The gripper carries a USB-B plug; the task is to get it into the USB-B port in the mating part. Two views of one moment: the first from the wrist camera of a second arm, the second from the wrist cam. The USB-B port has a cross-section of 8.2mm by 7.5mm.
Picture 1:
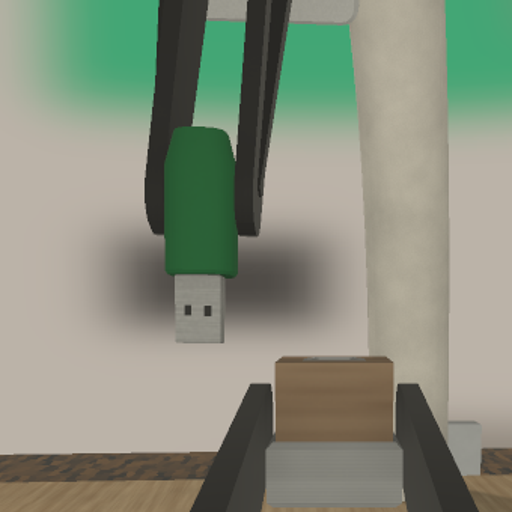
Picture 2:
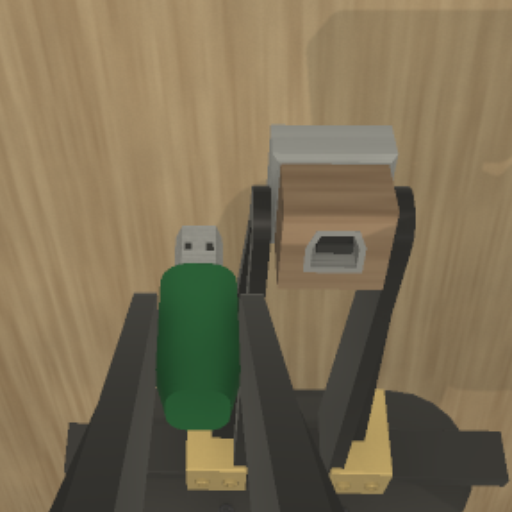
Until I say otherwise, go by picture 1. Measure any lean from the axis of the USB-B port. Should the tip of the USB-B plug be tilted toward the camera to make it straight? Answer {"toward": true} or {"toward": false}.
{"toward": false}
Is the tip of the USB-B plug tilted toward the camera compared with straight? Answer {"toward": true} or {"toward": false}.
{"toward": true}
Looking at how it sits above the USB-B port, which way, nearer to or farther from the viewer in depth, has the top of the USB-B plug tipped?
Away from the viewer
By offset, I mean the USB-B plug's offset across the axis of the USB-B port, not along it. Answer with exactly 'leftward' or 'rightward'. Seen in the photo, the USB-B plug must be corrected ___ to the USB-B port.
rightward
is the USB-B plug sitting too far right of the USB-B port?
no
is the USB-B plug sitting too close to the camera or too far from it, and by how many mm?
too far from the camera, 7.0 mm
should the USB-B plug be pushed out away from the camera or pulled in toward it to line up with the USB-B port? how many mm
pulled in toward the camera, 7.0 mm
